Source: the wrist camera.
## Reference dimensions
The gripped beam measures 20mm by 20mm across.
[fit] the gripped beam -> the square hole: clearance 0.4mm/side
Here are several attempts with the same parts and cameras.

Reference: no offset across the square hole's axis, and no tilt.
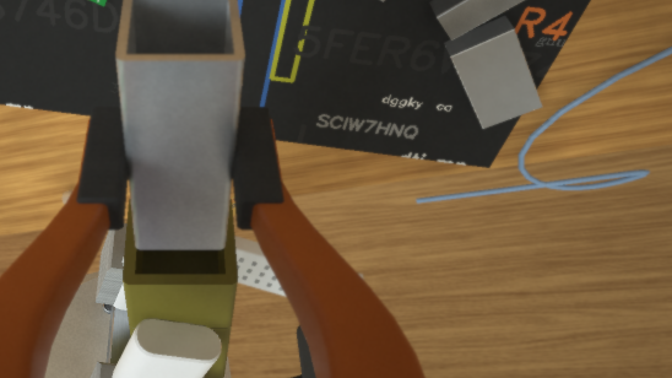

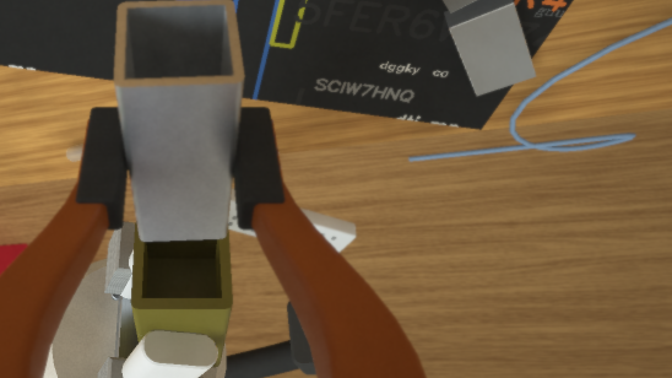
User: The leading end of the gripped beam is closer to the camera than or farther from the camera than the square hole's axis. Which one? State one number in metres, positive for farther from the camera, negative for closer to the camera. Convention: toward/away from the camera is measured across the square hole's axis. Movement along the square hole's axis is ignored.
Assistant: 0.0028

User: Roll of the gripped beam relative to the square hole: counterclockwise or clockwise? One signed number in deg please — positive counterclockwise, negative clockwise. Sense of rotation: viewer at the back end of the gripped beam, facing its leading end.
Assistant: 2

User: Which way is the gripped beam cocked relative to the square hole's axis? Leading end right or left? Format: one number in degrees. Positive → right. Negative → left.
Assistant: 1

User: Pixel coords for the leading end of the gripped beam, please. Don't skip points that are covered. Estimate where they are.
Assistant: (181, 202)

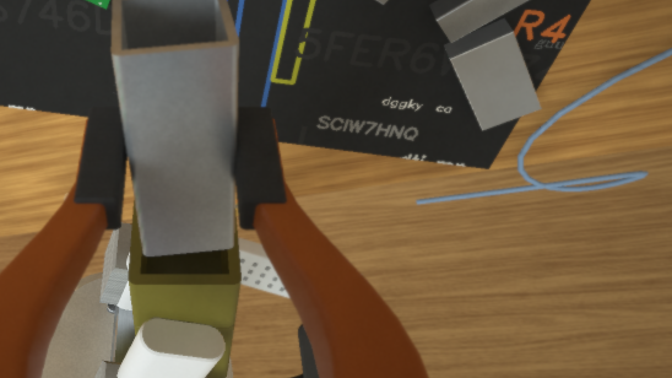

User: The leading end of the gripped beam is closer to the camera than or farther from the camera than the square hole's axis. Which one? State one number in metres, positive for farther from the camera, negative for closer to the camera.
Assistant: -0.0028

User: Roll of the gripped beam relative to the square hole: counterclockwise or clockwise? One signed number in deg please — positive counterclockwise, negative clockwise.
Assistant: 5

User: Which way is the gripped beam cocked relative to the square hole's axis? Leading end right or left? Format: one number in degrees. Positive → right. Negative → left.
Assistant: 3

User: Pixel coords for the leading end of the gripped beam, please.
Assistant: (185, 217)

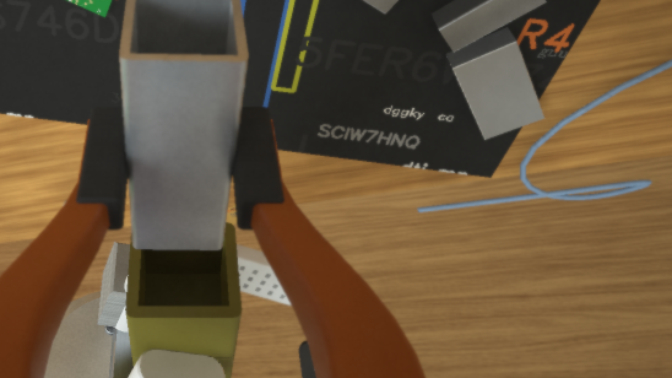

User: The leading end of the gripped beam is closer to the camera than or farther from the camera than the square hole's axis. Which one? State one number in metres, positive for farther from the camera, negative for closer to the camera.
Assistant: 0.0057

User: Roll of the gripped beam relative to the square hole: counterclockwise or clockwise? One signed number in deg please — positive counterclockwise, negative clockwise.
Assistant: 0

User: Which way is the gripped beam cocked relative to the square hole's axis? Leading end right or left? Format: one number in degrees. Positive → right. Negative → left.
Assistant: -1

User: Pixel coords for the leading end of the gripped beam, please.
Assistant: (177, 213)

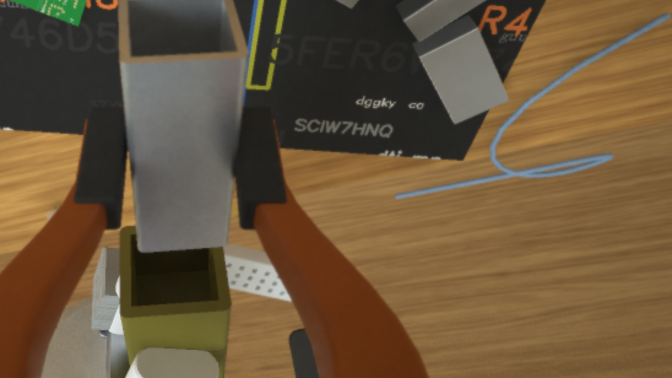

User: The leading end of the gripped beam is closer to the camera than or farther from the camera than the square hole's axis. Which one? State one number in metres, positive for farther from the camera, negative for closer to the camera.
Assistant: 0.0028

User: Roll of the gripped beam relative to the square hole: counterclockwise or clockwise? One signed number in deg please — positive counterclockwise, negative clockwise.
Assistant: 1

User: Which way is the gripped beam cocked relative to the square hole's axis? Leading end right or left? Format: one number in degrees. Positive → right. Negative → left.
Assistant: -1

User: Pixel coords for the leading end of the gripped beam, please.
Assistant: (179, 213)

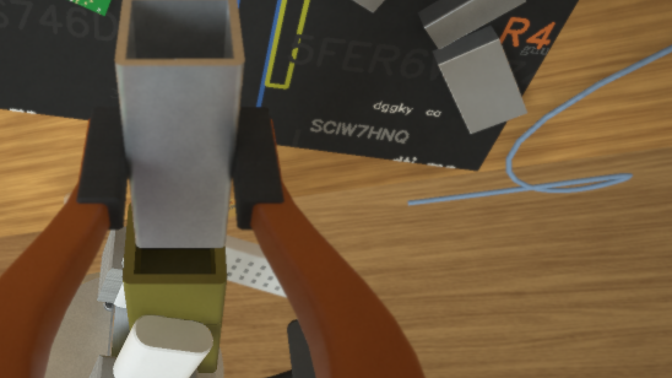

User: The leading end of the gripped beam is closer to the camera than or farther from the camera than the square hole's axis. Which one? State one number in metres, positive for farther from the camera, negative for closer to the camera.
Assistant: -0.0062

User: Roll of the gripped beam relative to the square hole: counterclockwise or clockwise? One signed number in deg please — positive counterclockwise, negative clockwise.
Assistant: 0

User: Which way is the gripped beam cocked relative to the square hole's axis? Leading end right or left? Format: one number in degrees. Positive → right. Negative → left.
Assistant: 0

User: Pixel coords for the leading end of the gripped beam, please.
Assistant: (180, 211)

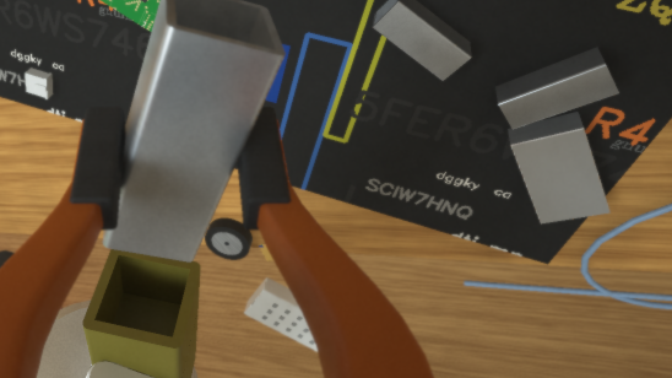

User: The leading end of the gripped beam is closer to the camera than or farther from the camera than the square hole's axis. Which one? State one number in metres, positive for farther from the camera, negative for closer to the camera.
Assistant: -0.0026

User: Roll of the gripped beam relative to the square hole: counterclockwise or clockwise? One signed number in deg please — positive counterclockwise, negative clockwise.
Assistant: 14

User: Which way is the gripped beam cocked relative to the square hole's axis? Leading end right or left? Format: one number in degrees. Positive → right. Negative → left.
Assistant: -16

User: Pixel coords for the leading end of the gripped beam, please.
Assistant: (149, 221)
